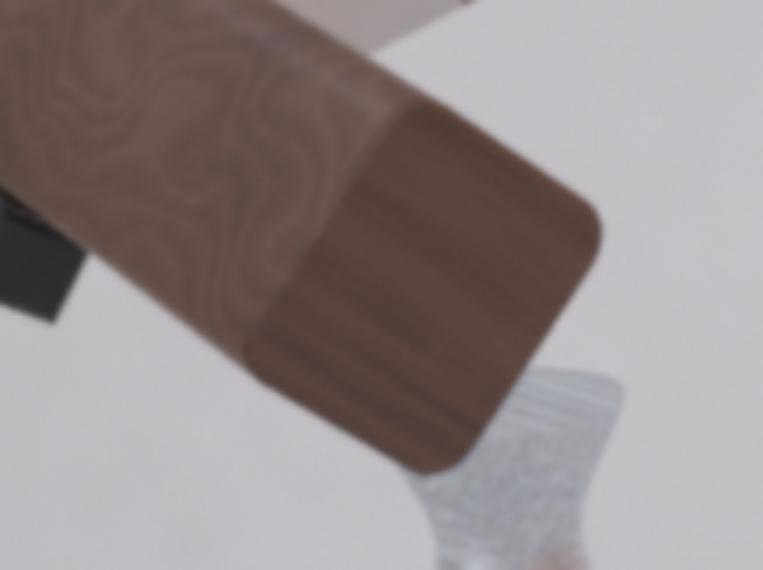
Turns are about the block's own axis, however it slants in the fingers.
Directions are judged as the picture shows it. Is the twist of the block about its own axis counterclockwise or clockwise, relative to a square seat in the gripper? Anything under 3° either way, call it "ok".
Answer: clockwise

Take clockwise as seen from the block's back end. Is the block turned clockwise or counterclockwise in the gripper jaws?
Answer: counterclockwise

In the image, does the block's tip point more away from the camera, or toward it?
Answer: toward

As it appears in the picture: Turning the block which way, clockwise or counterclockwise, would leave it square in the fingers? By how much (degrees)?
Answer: 9° counterclockwise

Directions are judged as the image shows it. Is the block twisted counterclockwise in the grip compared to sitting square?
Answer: no
